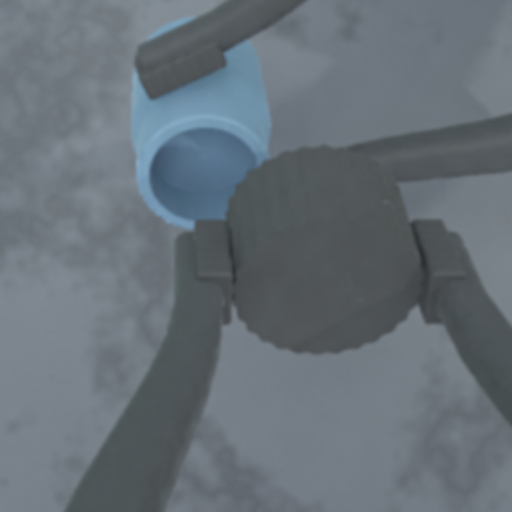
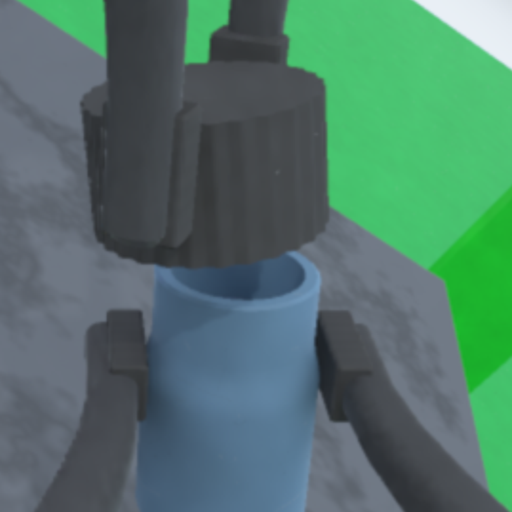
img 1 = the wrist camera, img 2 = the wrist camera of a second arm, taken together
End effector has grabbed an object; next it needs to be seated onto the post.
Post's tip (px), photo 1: (204, 175)
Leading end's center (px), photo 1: (313, 216)
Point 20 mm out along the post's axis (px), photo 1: (208, 234)
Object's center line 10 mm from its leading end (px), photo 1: (320, 253)
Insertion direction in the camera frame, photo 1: [-0.03, -0.49, 0.87]
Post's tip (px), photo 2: (237, 268)
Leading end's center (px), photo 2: (210, 221)
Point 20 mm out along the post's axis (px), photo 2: (246, 149)
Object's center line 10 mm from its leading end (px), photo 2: (205, 152)
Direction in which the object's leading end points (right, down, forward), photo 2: [0.10, 0.93, 0.35]
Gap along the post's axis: 15.8 mm
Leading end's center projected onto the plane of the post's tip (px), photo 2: (203, 323)
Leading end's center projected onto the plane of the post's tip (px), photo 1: (303, 170)

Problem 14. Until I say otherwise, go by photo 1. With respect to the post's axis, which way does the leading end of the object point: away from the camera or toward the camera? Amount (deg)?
7° toward

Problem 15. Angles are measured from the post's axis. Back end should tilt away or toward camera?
toward
